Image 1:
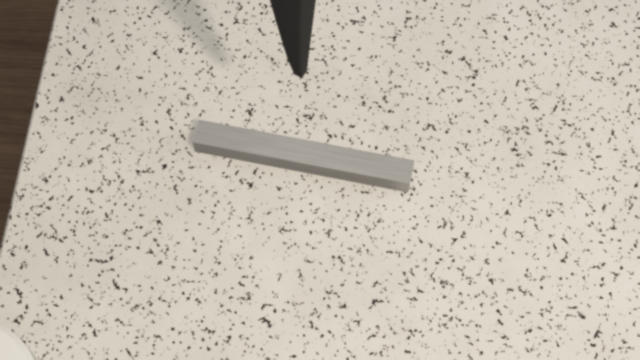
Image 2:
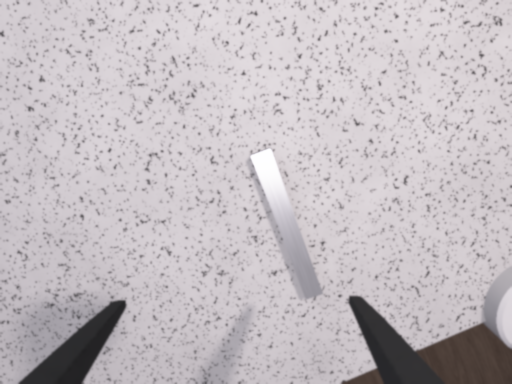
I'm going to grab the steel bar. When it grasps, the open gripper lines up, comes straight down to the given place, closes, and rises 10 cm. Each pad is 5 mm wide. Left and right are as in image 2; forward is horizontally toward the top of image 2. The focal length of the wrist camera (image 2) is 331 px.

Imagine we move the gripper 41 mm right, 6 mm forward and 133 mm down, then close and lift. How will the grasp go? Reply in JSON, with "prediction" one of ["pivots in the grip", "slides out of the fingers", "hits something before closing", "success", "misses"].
{"prediction": "success"}

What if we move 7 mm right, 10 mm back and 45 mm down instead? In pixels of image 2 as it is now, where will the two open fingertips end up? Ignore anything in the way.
[167, 276] and [338, 272]

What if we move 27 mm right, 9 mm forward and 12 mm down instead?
[188, 272] and [397, 268]
